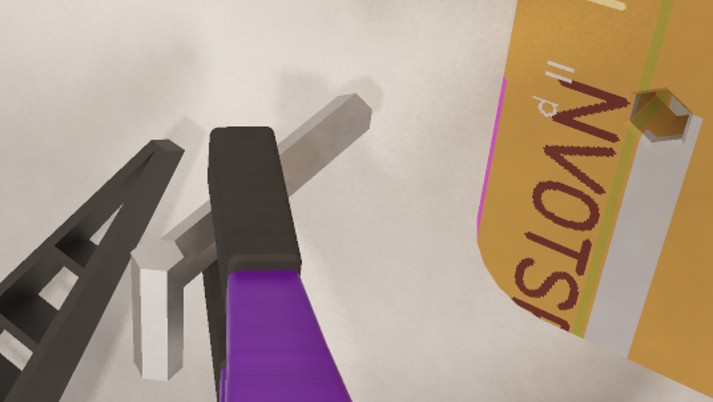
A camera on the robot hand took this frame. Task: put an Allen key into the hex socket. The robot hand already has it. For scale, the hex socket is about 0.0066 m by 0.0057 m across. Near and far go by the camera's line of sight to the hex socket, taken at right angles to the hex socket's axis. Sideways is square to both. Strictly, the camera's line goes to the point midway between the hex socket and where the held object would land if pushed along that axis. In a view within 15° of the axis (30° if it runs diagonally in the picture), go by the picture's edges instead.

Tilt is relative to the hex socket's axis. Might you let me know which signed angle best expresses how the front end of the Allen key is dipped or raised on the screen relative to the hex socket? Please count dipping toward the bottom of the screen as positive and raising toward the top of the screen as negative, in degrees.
-2°
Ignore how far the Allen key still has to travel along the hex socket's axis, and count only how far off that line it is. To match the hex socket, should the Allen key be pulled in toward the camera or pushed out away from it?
Pulled in
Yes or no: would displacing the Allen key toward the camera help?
Yes
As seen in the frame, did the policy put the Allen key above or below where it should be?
Above
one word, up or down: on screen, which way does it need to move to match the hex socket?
down
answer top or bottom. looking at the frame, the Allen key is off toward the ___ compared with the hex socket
top
